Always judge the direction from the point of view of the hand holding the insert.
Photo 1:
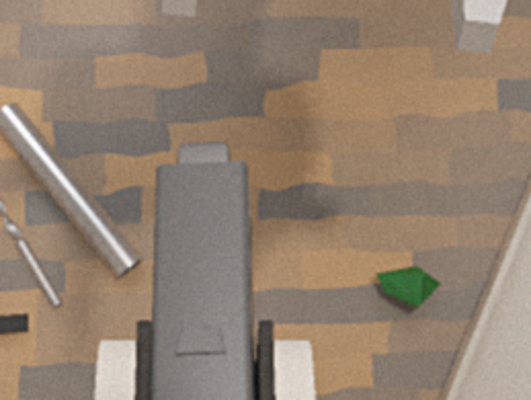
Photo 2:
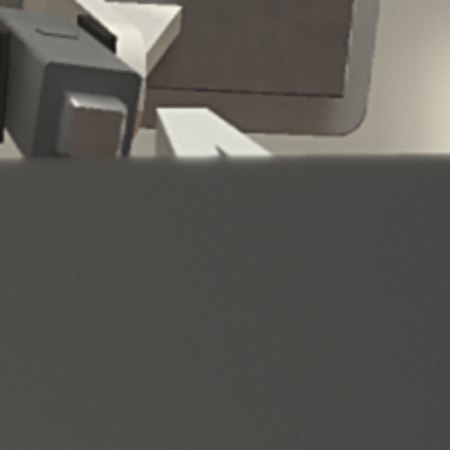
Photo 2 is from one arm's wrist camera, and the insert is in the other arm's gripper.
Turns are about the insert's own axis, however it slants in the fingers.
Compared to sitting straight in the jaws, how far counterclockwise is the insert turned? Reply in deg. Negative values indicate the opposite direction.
+4.4
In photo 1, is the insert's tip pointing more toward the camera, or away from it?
Away
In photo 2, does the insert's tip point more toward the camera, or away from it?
Toward
